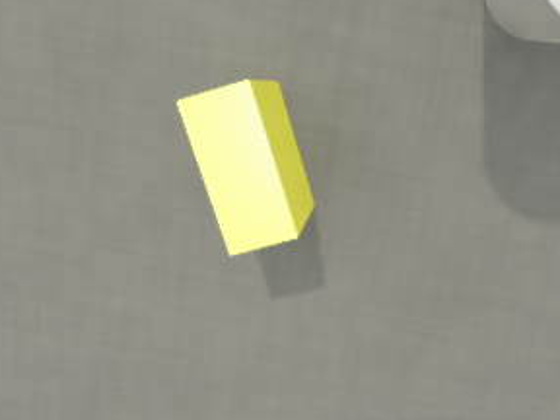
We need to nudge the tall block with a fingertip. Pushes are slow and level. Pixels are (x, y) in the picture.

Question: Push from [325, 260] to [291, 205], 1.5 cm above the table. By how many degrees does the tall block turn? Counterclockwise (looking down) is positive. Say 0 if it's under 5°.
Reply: 0

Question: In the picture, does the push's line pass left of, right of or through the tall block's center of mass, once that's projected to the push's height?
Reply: Through it

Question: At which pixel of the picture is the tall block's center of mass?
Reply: [256, 160]
